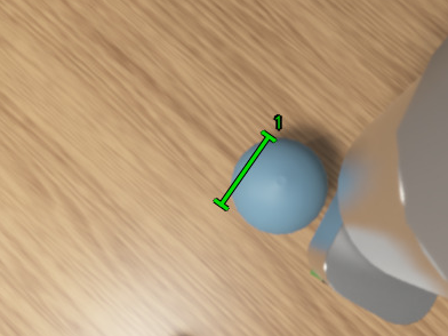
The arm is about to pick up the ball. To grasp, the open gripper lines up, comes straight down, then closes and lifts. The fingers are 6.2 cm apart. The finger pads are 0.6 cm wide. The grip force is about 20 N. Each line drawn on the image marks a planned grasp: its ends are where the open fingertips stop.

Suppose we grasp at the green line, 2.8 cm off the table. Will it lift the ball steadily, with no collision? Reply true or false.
false
